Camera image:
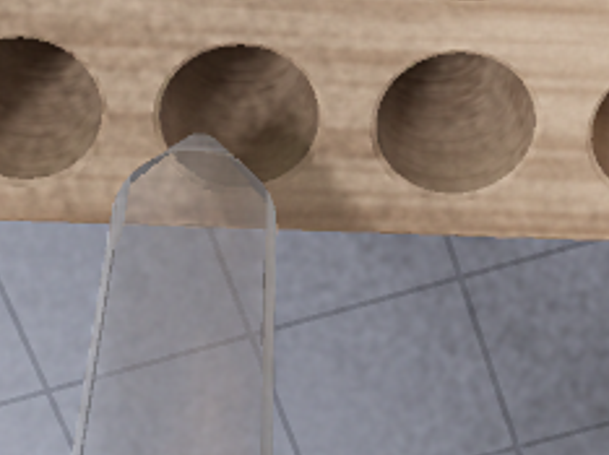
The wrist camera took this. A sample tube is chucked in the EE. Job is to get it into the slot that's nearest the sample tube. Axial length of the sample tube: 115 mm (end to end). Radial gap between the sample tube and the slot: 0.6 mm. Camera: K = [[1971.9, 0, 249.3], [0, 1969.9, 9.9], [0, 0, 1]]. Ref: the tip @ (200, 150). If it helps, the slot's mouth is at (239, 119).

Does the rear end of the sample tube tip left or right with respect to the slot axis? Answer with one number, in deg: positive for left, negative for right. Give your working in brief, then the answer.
Tip at (200, 150)
50 mm back along its center line: (177, 405)
If it were straight, that would be at (188, 405)
The difference has a component of 11.1 px left
At about 10.51 px/mm, that's 11.1 / 10.51 = 1.1 mm
Its rear end leans asin(1.1 / 50) = 1° that way, so its tip points right
Answer: 1
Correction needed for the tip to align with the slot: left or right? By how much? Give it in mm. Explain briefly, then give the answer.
Tip at (200, 150), slot at (239, 119)
Gap along the axis ≈ 7.4 mm
Pushed straight in, it lands at (201, 120)
Its miss has a component of 37.3 px left
Scale that way ≈ 8.23 px/mm
Offset = 37.3 / 8.23 = 4.5 mm
Answer: 4.5 mm right
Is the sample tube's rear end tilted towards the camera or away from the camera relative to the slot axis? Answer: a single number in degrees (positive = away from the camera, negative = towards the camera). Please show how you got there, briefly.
If it were straight, the sample tube would be seen about 29° from end-on
It's seen about 29° from end-on
Its rear end leans 29 - 29 = 0°
Answer: 0
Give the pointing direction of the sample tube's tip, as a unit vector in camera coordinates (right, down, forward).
[0.02, -0.42, 0.91]
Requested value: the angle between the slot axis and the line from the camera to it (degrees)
28
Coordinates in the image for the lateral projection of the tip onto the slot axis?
(238, 149)
